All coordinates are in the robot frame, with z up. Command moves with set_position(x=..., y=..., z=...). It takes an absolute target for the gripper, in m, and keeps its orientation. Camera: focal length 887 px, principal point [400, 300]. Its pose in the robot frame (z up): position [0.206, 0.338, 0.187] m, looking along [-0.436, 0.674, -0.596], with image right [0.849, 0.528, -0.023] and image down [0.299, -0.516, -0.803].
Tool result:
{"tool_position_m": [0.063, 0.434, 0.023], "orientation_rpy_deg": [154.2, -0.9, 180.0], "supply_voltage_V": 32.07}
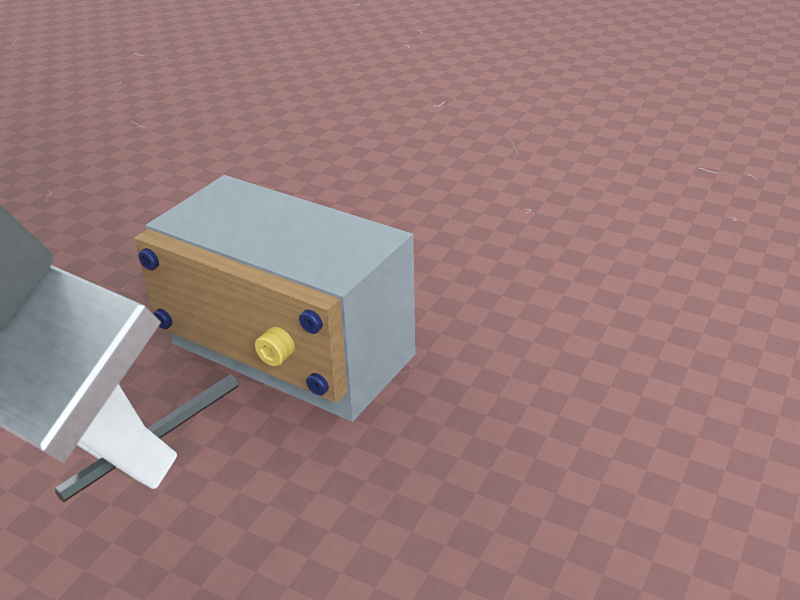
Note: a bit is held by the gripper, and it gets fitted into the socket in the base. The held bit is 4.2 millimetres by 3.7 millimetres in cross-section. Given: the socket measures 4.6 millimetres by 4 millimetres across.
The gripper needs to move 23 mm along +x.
set_position(x=0.086, y=0.434, z=0.023)
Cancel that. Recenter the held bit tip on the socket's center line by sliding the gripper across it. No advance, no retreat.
set_position(x=0.064, y=0.434, z=0.023)
